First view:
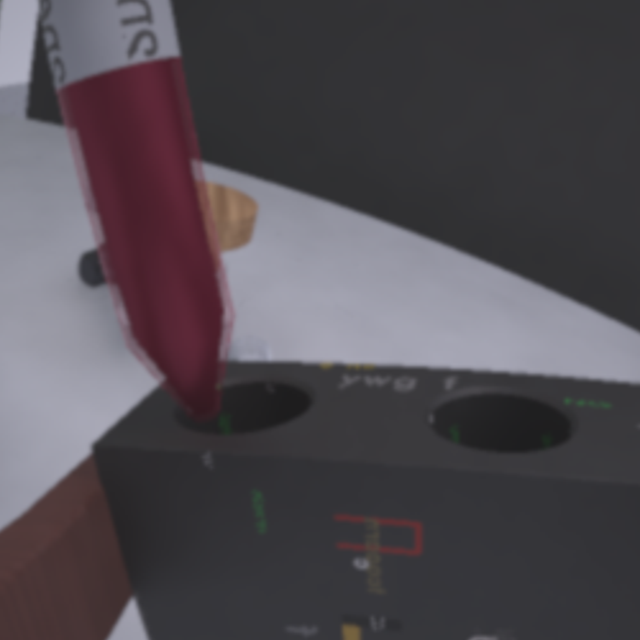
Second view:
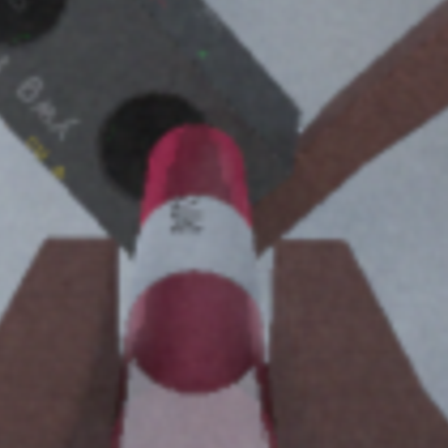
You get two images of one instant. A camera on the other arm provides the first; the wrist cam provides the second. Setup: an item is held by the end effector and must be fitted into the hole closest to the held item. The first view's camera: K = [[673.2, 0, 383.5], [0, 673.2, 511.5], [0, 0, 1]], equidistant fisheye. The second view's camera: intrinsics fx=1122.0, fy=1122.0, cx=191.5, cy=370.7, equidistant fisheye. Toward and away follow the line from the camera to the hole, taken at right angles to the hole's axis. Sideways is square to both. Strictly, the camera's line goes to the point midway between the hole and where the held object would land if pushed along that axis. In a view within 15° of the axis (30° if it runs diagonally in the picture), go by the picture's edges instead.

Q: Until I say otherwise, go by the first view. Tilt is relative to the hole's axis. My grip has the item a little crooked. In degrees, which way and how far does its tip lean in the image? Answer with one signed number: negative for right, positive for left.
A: -7°
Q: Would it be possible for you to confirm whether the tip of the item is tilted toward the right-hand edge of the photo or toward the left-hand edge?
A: It is tilted toward the right-hand edge.
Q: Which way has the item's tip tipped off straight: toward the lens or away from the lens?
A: Away from the lens, by 2°.
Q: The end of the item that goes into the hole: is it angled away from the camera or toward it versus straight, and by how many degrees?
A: Away from the camera, 2°
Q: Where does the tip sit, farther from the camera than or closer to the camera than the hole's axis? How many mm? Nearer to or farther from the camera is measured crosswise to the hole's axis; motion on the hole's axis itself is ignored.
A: Closer, 3 mm
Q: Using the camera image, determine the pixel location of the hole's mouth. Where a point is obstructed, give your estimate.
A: (244, 401)
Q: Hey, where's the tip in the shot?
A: (205, 415)
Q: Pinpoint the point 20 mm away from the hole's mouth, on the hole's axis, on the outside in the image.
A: (226, 247)
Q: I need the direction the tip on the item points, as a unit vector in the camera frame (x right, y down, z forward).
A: [0.12, 0.79, 0.60]
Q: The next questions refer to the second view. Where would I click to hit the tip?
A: (196, 146)
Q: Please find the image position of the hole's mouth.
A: (156, 151)
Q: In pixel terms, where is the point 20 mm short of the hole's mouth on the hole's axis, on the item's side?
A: (133, 192)
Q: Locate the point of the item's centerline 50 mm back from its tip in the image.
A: (195, 280)
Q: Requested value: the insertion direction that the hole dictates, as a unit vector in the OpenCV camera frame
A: [0.13, -0.45, 0.88]
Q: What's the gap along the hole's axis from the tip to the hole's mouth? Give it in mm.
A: 0 mm
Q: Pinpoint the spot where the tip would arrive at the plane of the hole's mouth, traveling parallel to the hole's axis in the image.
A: (196, 146)
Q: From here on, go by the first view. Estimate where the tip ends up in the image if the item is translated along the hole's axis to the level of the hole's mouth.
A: (205, 418)
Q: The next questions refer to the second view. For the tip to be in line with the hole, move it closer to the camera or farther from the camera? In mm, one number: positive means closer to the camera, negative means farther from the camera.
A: -3
